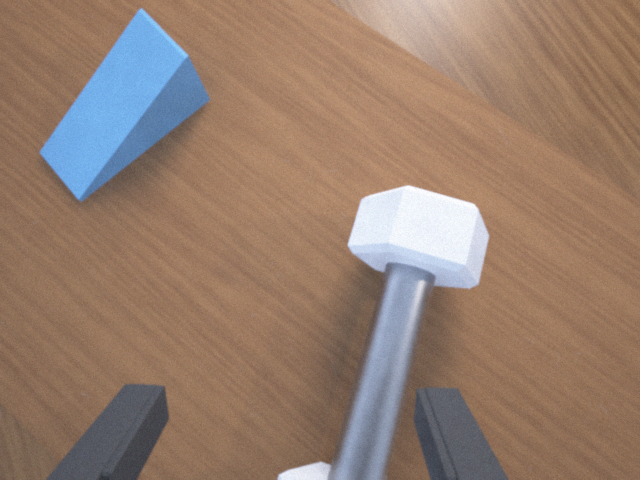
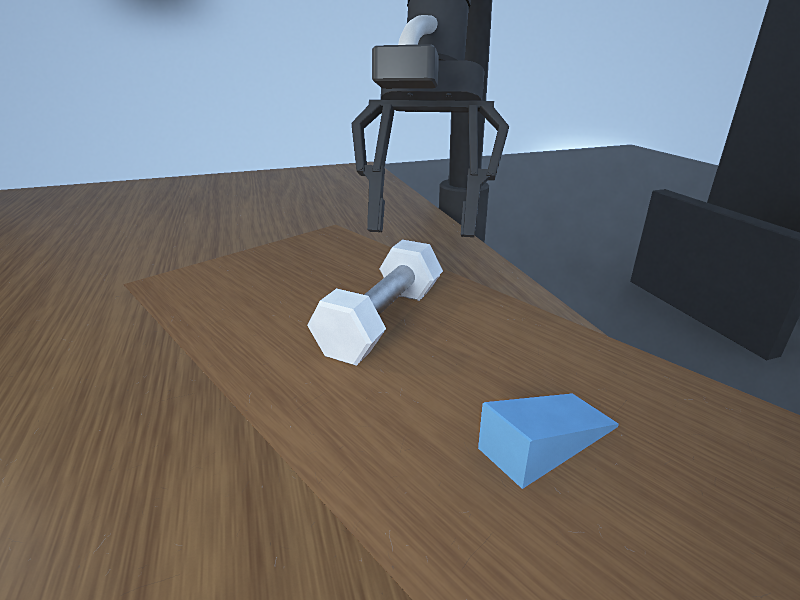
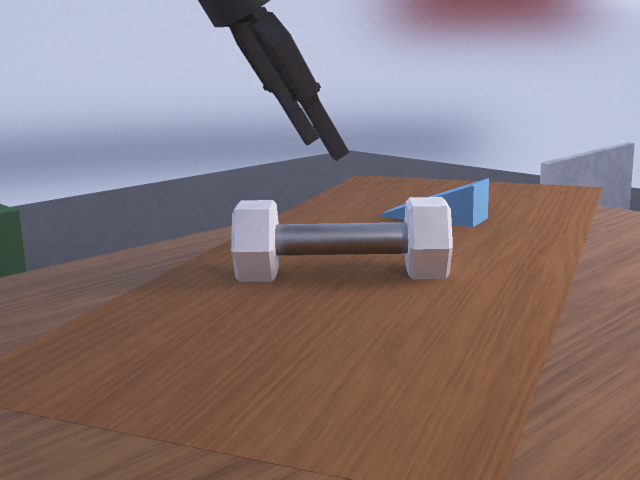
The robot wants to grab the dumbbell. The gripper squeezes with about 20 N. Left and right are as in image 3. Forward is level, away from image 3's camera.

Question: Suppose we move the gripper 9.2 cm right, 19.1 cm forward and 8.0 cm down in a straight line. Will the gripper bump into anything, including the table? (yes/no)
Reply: yes
